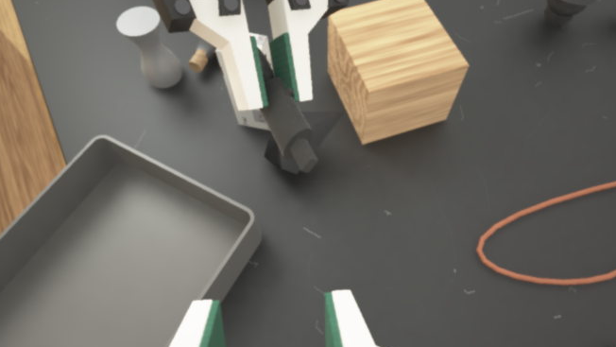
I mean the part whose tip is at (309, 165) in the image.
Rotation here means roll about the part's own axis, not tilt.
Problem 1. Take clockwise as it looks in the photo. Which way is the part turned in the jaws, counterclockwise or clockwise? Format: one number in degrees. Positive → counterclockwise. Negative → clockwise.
-32
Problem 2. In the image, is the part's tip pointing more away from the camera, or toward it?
Toward
